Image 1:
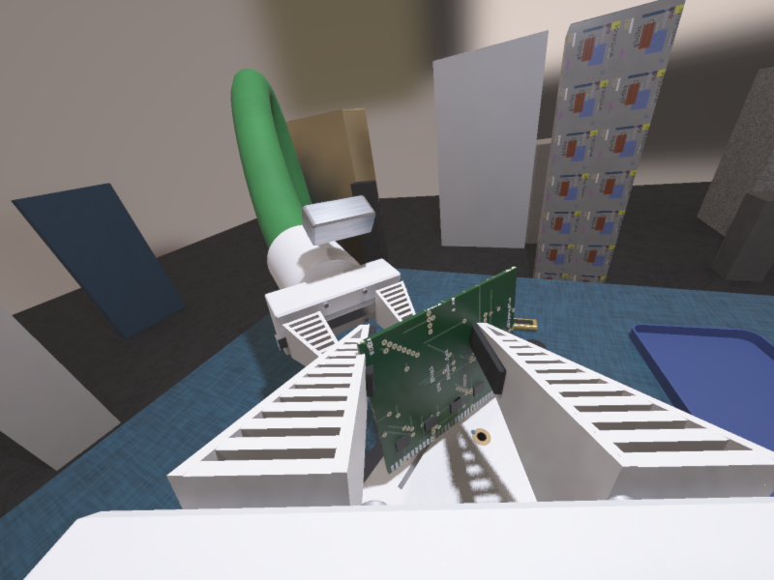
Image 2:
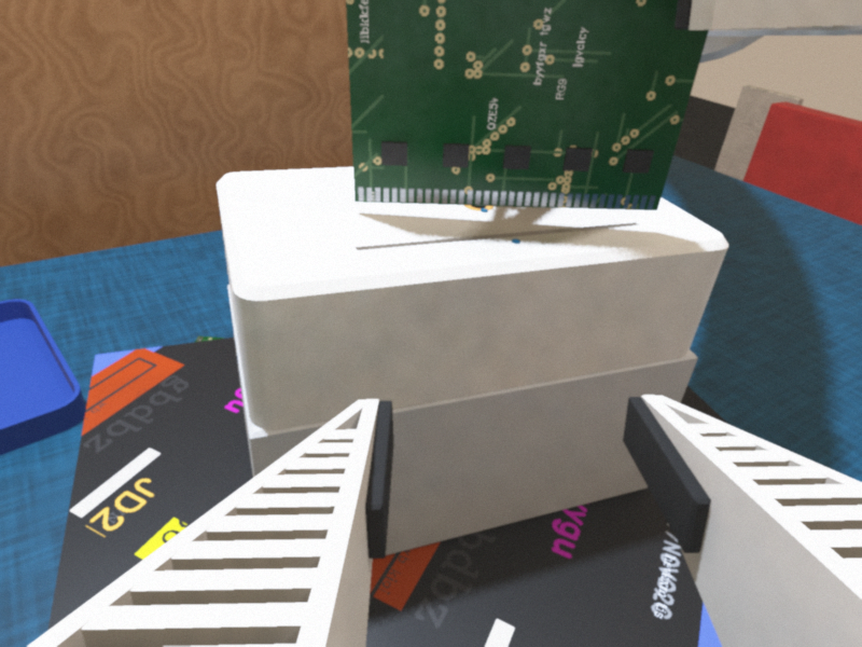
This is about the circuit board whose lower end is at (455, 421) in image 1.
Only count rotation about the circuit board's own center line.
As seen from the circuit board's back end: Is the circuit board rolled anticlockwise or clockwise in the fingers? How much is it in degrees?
31.5° anticlockwise
